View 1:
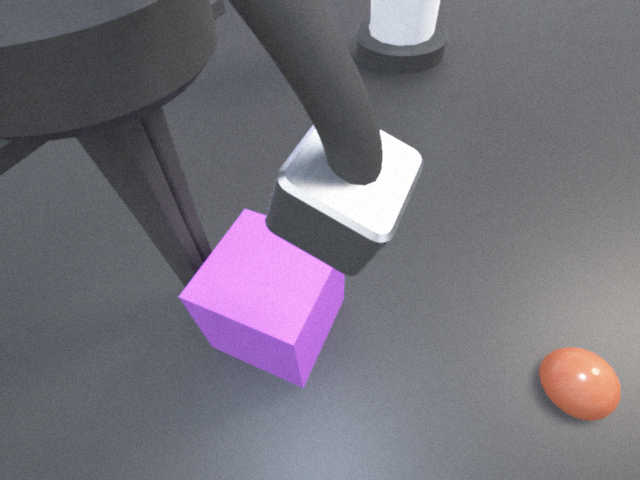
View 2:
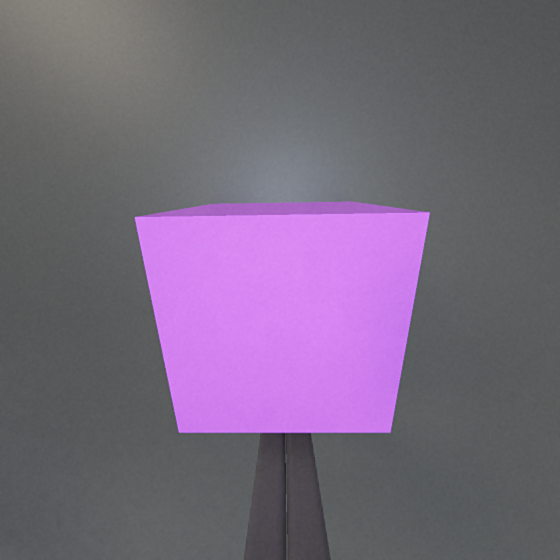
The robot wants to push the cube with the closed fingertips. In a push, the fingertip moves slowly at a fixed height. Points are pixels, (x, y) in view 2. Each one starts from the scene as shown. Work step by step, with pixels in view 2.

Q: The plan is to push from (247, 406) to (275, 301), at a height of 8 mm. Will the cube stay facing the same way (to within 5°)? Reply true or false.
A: Center of mass: (282, 294)
The line of the push goes through the center of mass.
That leaves almost no lever to turn it.
Answer: true

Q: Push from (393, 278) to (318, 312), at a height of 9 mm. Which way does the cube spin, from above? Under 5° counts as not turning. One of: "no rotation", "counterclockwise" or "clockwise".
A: Center of mass: (282, 294)
Looking along the push, its line passes 20 mm left of the center of mass.
Pushing on the left turns it clockwise.
Answer: clockwise

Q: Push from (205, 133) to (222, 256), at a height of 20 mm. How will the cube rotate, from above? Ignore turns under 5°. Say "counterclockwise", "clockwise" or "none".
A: Center of mass: (282, 294)
Looking along the push, its line passes 19 mm right of the center of mass.
Pushing on the right turns it counterclockwise.
Answer: counterclockwise
